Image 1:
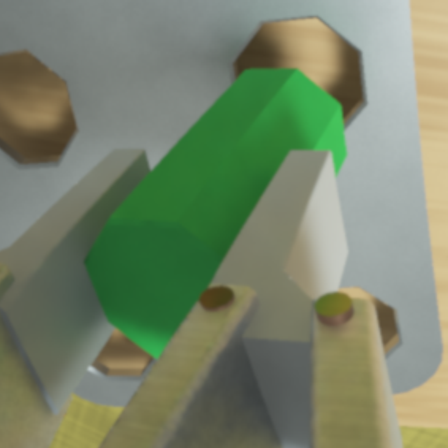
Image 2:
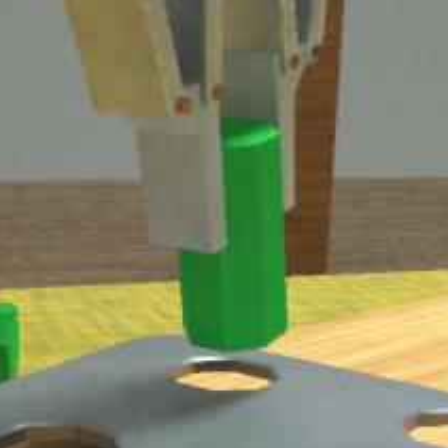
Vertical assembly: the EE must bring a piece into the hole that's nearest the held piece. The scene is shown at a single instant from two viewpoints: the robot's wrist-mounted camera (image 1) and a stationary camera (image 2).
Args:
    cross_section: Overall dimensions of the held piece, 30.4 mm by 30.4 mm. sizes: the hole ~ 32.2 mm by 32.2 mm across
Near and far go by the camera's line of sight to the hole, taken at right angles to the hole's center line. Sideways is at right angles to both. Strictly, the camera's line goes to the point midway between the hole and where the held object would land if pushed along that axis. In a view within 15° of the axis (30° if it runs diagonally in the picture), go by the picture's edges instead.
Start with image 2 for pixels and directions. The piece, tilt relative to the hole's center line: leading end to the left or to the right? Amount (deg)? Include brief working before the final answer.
Leading end at (235, 331)
50 mm back along its center line: (226, 174)
If it were straight, that would be at (243, 169)
The difference has a component of 16.5 px to the left
At about 3.39 px/mm, that's 16.5 / 3.39 = 4.9 mm
Its rear end leans asin(4.9 / 50) = 6° that way, so its leading end points to the right
Answer: right, 6 degrees
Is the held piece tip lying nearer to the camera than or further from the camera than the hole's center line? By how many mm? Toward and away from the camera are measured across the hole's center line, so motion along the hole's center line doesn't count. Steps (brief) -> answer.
Image 2: leading end at (235, 331), hole at (224, 372)
Image 1: leading end at (282, 128), hole at (297, 84)
Let g be the gap along the axis, d the offset away from image 2's camera, and s the offset to the right in image 2
s ≈ 2.9 mm
In image 2 it looks 12.9 mm out along the axis: 0.95 g + 0.3 d = 12.9
In image 1 it looks 10.9 mm out along the axis: 0.39 g - 0.78 d + 0.49 s = 10.9
Solving: g = 15.0 mm, d = -4.6 mm
Answer: nearer, 4.6 mm
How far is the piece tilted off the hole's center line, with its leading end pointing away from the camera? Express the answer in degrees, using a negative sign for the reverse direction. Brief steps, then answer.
If it were straight, the piece would be seen about 75° from end-on
It's seen about 66° from end-on
Its rear end leans 75 - 66 = 9° nearer to the camera, so its leading end points further from the camera
Answer: 9
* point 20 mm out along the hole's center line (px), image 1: (286, 117)
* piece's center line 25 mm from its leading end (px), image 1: (245, 183)
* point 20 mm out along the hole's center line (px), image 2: (227, 311)
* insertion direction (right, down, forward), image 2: [-0.05, 0.97, 0.26]
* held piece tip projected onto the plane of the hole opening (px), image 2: (233, 377)
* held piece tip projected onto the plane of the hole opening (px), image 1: (290, 103)
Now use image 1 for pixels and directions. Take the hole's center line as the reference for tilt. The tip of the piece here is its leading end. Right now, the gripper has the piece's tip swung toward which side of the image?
Right
